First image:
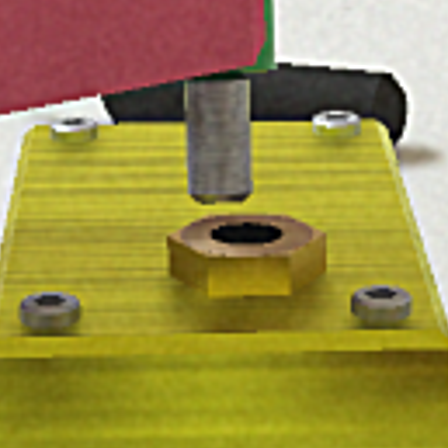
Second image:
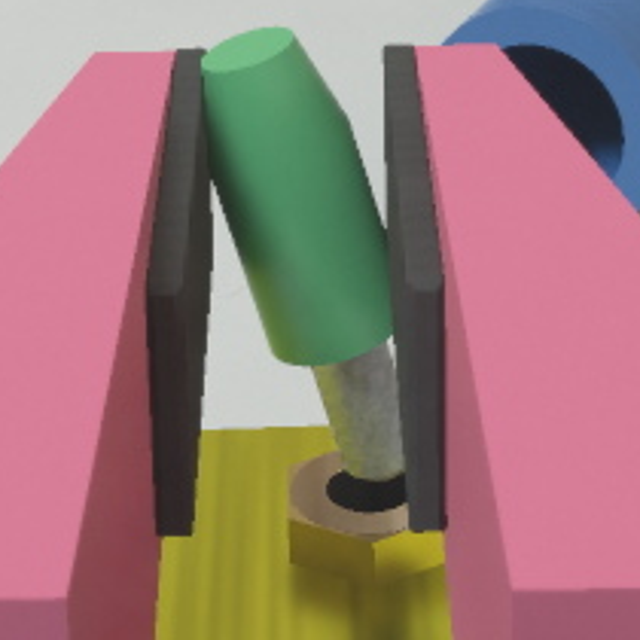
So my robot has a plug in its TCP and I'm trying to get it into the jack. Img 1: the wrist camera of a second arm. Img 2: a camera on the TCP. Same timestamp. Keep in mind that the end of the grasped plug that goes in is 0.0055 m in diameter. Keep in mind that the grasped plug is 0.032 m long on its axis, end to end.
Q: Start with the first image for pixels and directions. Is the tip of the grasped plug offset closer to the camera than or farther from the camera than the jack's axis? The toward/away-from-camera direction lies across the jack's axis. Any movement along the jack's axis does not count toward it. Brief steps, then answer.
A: The first image: leading end at (220, 202), jack at (246, 234)
The second image: leading end at (385, 464), jack at (370, 488)
Let g be the gap along the axis, d the offset away from the first image's camera, and s the offset to the right in the first image
s ≈ -2.2 mm
In the first image it looks 2.7 mm out along the axis: 0.95 g + 0.31 d = 2.7
In the second image it looks 1.1 mm across the axis (right is positive): -1.0 d + 0.01 s = 1.1
Solving: g = 3.2 mm, d = -1.1 mm
Answer: Closer
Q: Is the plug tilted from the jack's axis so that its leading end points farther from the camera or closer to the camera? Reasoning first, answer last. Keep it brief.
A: If it were straight, the plug would be seen about 73° from end-on
It's seen about 88° from end-on
Its top leans 88 - 73 = 15° farther from the camera, so its leading end points closer to the camera
Answer: Closer
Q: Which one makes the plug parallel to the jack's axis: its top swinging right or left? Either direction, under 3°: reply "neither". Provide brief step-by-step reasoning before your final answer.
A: Leading end at (220, 202)
10 mm back along its center line: (216, 83)
If it were straight, that would be at (219, 87)
The difference has a component of 2.2 px left
At about 11.99 px/mm, that's 2.2 / 11.99 = 0.2 mm
Its top leans asin(0.2 / 10) = 1° that way, so its leading end points right
Answer: neither
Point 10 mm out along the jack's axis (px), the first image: (245, 120)
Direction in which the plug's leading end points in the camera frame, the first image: [0.03, 1.00, -0.04]
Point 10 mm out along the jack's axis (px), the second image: (365, 358)
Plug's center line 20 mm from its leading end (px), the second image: (300, 207)
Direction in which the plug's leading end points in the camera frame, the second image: [0.30, 0.93, 0.22]
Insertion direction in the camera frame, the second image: [0.04, 0.98, 0.21]
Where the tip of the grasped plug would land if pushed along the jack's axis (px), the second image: (386, 505)
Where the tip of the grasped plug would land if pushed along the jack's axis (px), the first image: (220, 238)
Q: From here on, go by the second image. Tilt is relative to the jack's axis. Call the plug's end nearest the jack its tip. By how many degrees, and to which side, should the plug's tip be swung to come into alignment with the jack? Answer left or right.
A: 15 degrees, left
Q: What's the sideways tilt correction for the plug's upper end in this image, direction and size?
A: Right, 15°
